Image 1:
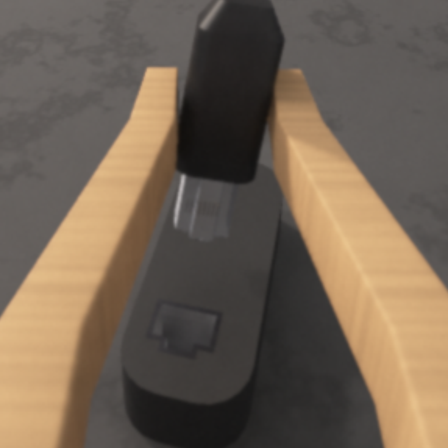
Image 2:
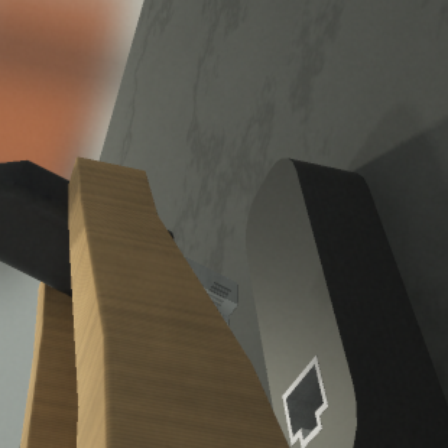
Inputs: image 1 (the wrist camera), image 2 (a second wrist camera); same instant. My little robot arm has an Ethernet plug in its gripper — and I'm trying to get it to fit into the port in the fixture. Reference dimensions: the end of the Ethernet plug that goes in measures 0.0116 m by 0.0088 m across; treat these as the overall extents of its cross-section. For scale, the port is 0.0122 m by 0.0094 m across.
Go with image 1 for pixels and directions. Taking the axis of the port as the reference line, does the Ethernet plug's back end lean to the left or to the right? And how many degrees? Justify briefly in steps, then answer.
Tip at (200, 225)
50 mm back along its center line: (243, 11)
If it were straight, that would be at (203, 31)
The difference has a component of 42.1 px to the right
At about 5.12 px/mm, that's 42.1 / 5.12 = 8.2 mm
Its back end leans asin(8.2 / 50) = 9° that way, so its tip points to the left
=> 9° right

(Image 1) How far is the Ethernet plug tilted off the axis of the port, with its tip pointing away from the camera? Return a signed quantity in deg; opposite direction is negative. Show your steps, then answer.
If it were straight, the Ethernet plug would be seen about 43° from end-on
It's seen about 57° from end-on
Its back end leans 57 - 43 = 14° further from the camera, so its tip points nearer to the camera
=> -14

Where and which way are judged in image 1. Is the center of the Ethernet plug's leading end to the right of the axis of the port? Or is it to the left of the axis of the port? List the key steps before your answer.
Tip at (200, 225), port at (184, 324)
Gap along the axis ≈ 13.0 mm
Pushed straight in, it lands at (200, 266)
Its miss has a component of 14.9 px to the right
Scale that way ≈ 4.55 px/mm
Offset = 14.9 / 4.55 = 3.3 mm
=> Right

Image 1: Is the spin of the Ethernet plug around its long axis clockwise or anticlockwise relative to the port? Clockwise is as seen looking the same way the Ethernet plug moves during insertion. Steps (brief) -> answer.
Across its tip, its midline runs from (174, 221) to (226, 229)
Matched to the port, that would run from (175, 218) to (226, 232)
So it's rolled about 13° anticlockwise
=> Anticlockwise

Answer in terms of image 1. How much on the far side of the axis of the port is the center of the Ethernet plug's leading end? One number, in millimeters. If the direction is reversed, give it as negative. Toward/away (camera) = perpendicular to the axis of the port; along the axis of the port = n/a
14.6
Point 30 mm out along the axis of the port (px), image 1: (184, 220)
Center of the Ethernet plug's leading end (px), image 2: (223, 315)
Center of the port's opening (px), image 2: (304, 400)
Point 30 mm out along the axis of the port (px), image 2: (140, 371)
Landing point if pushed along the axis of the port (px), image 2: (288, 327)

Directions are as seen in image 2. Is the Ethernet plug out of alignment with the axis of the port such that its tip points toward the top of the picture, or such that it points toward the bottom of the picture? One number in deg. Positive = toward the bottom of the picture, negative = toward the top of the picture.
16

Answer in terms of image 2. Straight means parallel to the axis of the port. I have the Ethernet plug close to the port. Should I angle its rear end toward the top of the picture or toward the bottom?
Bottom
